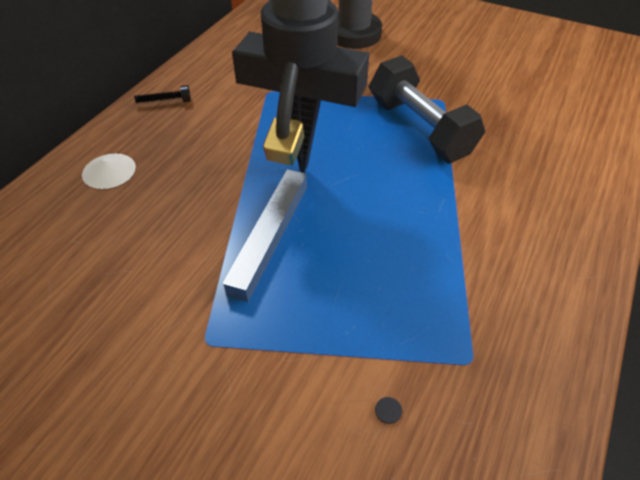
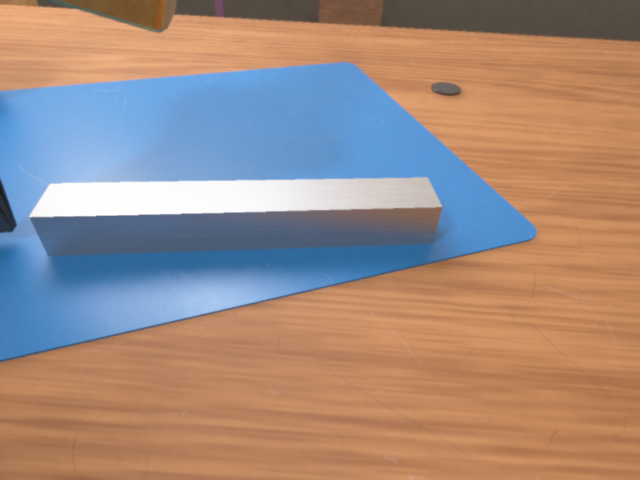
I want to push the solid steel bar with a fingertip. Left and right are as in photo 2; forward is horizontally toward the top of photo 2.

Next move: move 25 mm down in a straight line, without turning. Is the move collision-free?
No.
